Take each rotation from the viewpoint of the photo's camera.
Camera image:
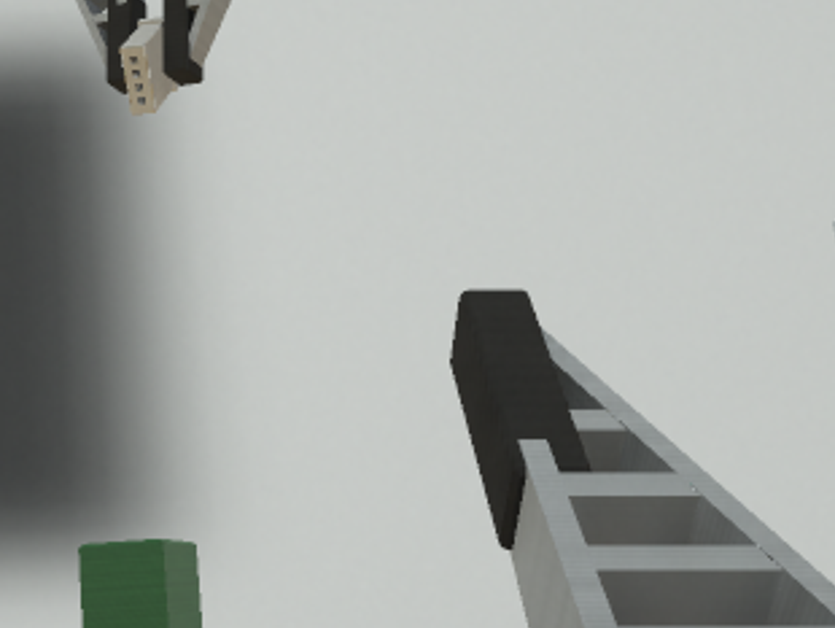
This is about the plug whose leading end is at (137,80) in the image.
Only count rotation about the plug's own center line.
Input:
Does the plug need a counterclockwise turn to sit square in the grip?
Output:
Yes
